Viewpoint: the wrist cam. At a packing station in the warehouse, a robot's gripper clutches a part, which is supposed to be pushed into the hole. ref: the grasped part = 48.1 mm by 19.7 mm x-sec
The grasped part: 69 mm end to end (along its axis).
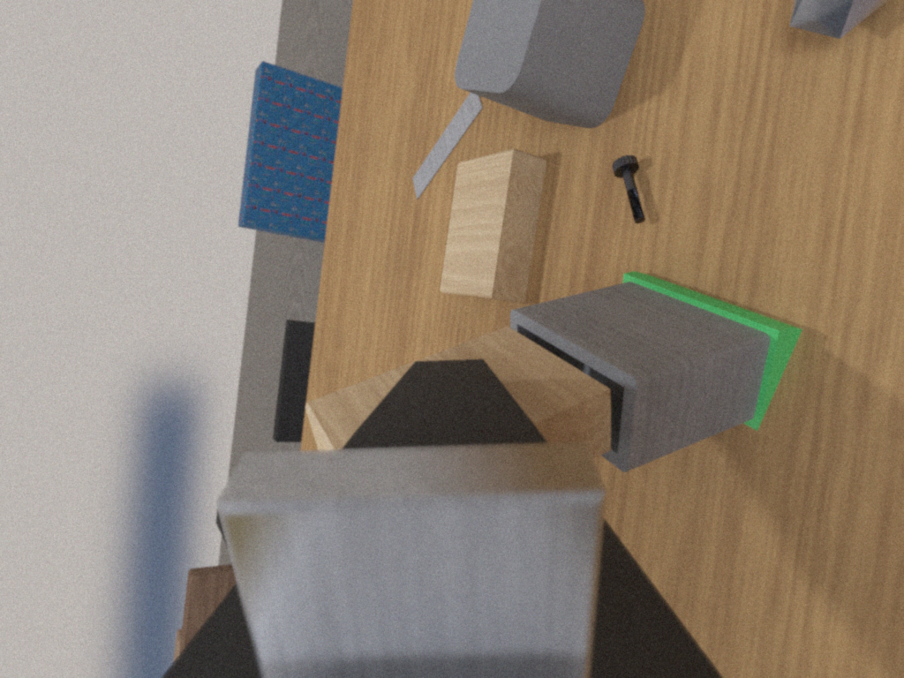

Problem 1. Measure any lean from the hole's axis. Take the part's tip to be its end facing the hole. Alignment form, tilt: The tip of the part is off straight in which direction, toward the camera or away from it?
The tip is off straight by 4° toward the camera.
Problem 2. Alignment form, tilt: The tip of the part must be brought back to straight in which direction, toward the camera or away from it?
The tip must be brought back 4° away from the camera.
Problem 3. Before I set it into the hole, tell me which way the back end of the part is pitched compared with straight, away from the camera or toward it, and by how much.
Away from the camera by 4°
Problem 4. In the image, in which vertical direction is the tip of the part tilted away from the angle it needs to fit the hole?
Up
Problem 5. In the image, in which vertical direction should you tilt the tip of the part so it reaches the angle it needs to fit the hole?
Down
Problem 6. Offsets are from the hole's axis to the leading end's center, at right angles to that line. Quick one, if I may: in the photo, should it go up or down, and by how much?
Down, 1 mm
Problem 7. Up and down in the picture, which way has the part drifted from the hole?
Up
